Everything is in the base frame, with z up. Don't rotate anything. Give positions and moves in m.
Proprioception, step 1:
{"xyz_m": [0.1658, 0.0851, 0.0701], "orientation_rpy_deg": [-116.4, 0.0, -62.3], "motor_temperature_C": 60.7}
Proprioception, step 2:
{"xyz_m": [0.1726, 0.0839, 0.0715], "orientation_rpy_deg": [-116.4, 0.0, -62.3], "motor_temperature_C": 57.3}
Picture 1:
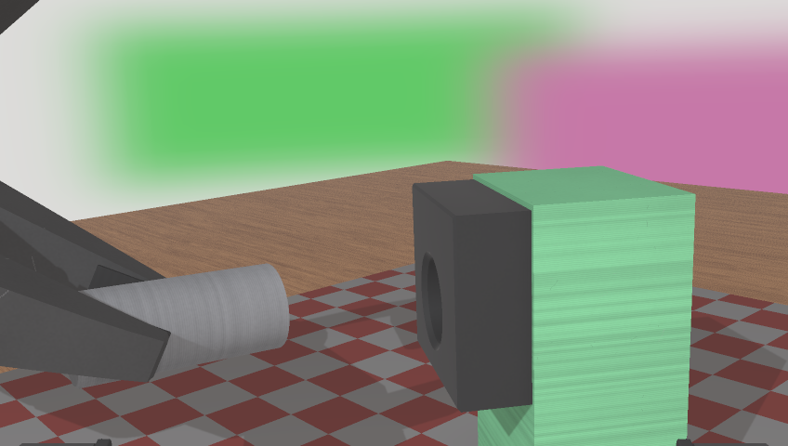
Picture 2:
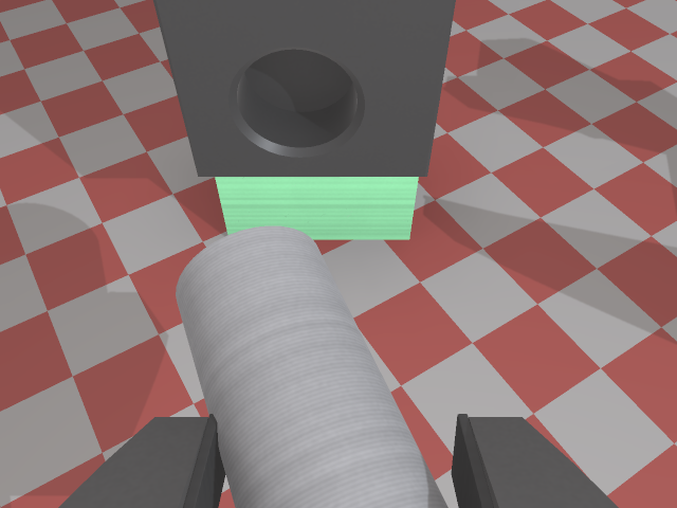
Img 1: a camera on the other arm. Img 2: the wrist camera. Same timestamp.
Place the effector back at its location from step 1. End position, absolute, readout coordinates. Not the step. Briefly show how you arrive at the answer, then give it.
Now at [0.1726, 0.0839, 0.0715]
Move by [-0.0068, 0.0012, -0.0014]
x: 0.1726 - 0.0068 = 0.1658
y: 0.0839 + 0.0012 = 0.0851
z: 0.0715 - 0.0014 = 0.0701
Final answer: [0.1658, 0.0851, 0.0701]
